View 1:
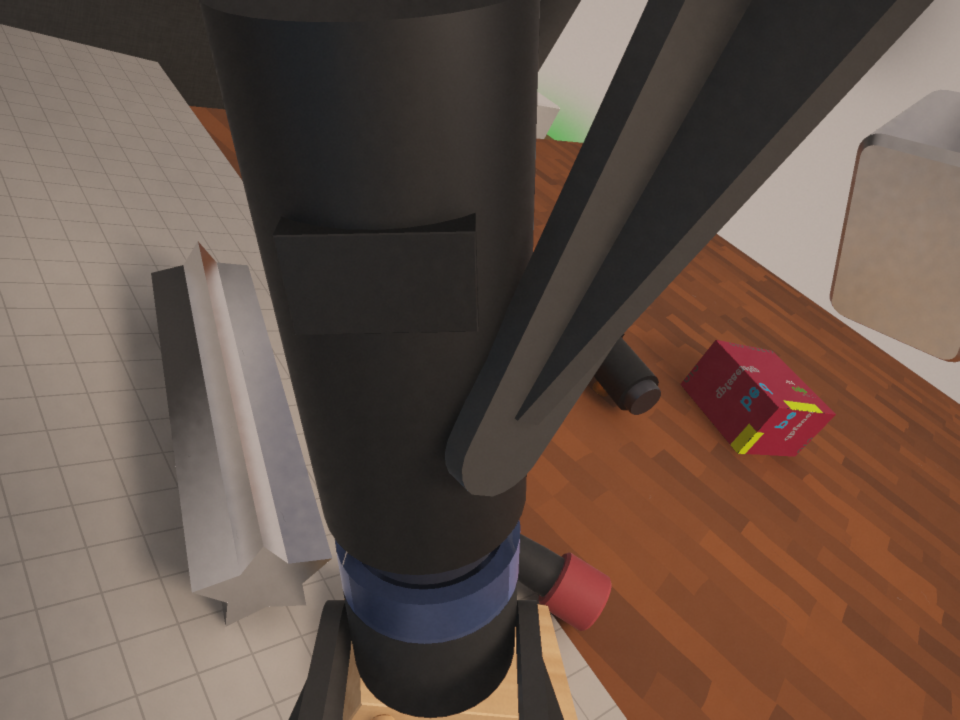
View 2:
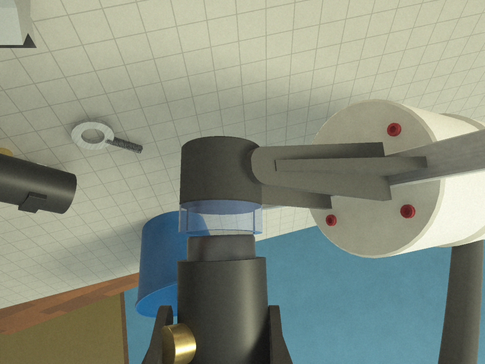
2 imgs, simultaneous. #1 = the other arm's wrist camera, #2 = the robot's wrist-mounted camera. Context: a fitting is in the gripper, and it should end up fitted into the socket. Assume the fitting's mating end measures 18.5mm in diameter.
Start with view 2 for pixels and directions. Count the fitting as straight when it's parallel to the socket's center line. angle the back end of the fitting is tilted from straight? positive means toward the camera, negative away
-3°

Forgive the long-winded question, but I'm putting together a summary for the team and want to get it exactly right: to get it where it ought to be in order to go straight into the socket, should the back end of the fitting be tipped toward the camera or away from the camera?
Toward

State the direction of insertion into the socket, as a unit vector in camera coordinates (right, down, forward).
[0.00, -0.98, 0.22]

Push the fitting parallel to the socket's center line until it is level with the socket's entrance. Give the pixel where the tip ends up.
[221, 233]

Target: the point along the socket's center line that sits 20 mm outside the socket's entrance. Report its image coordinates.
[219, 310]

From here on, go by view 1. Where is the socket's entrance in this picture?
[428, 526]

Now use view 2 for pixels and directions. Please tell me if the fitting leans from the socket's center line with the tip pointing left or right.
left

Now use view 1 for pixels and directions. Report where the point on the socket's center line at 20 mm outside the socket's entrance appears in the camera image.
[420, 398]

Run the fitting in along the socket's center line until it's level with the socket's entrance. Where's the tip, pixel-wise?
[428, 526]

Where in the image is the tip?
[428, 522]

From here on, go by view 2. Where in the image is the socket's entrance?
[220, 233]

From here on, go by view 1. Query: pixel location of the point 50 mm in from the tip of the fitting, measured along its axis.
[386, 116]

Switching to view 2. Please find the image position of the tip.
[221, 235]

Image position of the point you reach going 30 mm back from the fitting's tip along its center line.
[224, 352]
